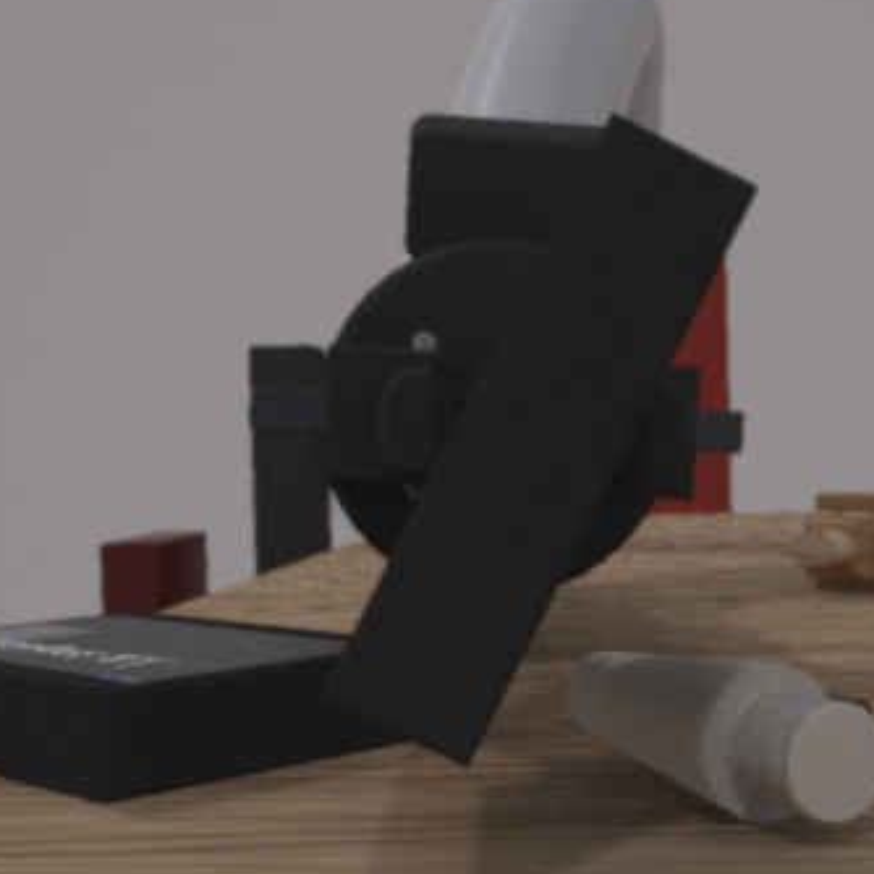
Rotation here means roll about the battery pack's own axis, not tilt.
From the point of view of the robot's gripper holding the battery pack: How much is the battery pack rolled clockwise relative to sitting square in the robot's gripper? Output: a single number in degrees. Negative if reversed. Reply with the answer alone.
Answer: -24

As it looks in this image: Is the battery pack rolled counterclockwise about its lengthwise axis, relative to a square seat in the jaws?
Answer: No
